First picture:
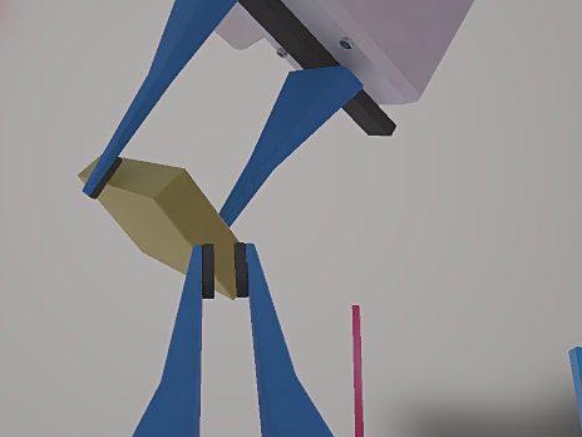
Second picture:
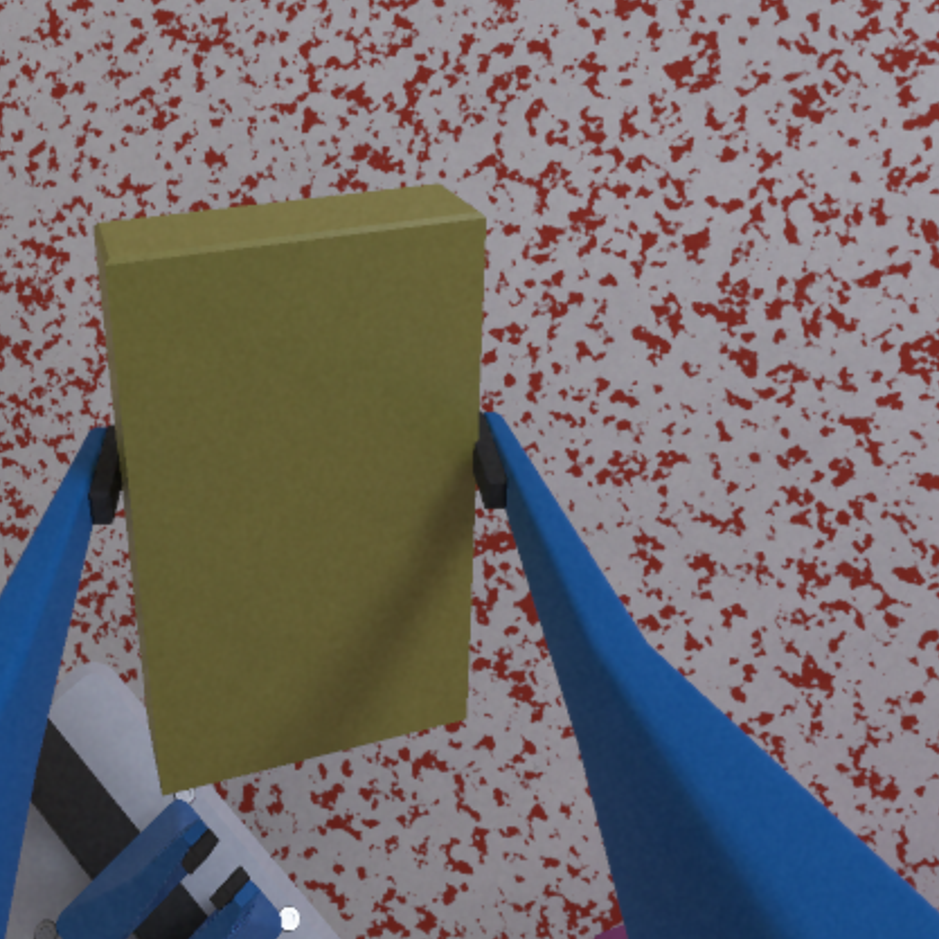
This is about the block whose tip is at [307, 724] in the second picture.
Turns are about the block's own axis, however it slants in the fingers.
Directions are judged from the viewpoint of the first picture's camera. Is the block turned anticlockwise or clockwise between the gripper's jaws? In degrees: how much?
clockwise, 15 degrees
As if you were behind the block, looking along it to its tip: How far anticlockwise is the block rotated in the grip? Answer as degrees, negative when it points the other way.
15
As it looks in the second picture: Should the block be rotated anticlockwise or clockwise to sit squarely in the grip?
clockwise
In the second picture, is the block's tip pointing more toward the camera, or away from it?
away
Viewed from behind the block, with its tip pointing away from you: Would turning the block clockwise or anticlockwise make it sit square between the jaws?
clockwise
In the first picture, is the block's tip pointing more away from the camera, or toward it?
toward
